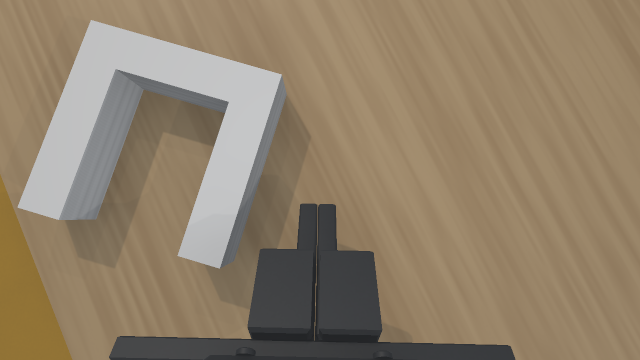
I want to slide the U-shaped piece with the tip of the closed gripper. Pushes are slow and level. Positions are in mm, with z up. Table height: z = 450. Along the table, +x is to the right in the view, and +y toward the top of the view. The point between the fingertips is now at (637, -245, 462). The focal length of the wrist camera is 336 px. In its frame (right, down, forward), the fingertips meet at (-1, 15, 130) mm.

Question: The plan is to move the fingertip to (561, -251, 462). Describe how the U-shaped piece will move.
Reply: It slides, and turns clockwise by about 40° (seen from above).

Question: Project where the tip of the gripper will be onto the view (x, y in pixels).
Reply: (122, 232)

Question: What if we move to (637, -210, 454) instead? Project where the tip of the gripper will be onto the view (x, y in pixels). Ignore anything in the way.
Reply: (317, 134)

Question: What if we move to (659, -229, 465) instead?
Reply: (377, 176)

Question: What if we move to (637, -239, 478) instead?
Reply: (317, 200)

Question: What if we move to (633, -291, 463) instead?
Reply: (307, 342)
